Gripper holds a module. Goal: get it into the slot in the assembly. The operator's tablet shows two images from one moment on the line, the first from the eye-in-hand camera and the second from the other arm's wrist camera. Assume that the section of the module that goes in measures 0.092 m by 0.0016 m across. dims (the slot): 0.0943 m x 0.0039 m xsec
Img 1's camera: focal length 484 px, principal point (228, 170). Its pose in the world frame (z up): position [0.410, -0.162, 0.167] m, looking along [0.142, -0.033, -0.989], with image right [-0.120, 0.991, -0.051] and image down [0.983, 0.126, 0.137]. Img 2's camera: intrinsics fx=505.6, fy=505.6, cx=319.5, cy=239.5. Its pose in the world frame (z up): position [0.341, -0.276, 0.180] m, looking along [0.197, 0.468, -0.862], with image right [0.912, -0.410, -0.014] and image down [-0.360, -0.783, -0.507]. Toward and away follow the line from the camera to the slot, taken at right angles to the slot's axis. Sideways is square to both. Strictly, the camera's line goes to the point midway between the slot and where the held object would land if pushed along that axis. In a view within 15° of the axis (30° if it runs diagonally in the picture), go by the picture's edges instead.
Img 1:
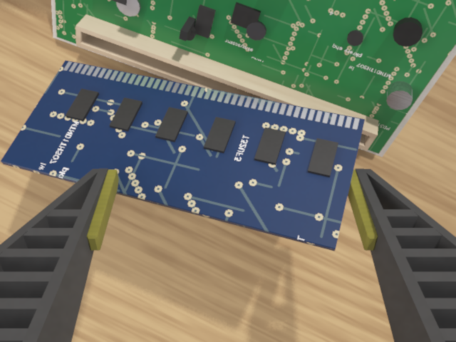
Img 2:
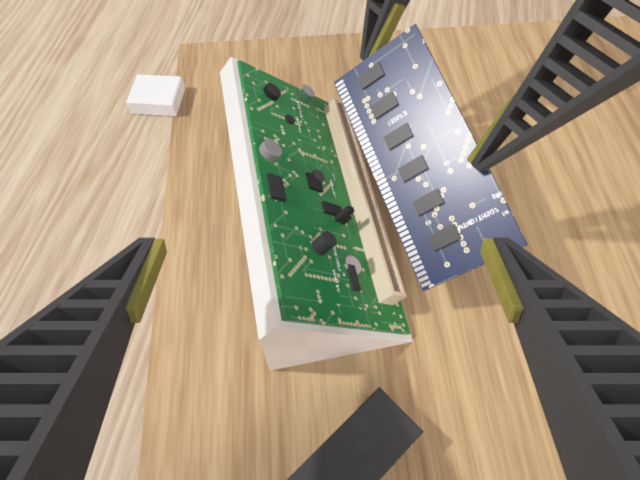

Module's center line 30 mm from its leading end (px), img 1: (166, 175)
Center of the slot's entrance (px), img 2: (366, 186)
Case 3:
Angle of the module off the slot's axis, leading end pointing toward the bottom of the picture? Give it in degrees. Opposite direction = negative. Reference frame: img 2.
-9
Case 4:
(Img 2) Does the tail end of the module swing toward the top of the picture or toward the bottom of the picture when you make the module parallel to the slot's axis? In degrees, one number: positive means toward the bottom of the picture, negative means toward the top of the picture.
-9
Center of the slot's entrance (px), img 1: (223, 89)
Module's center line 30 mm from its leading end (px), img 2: (446, 138)
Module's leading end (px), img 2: (375, 180)
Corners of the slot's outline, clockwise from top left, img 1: (81, 32), (369, 136), (363, 145), (81, 43)
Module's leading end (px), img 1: (204, 88)
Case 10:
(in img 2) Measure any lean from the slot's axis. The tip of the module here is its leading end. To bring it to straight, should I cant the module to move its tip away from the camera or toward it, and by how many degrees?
Tip away from the camera, 10°
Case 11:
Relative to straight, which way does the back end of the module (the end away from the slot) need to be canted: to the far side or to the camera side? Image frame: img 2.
Camera side
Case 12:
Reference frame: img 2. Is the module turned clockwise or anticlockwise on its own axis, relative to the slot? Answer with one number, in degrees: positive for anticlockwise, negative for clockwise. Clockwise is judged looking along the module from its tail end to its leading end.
15
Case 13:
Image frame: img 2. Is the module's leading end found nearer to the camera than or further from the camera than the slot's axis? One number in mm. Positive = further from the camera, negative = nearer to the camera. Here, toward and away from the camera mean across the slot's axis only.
-6.9
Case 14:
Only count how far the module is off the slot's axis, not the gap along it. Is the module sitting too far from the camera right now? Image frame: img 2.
No
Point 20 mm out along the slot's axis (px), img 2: (401, 156)
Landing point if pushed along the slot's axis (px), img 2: (360, 193)
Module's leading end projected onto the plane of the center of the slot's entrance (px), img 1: (212, 71)
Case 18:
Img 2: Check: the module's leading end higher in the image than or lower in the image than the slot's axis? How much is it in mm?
Lower, 0.4 mm
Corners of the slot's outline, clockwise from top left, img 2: (337, 102), (344, 105), (401, 291), (394, 290)
